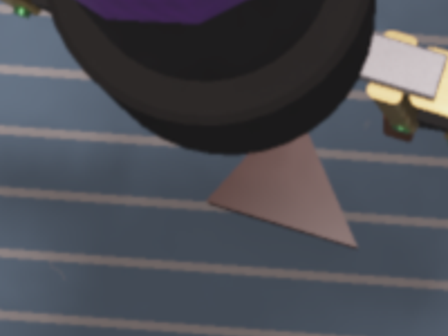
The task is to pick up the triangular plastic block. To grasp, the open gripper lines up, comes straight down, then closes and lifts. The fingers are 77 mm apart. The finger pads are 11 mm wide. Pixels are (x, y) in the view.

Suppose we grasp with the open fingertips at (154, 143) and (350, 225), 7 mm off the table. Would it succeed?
No
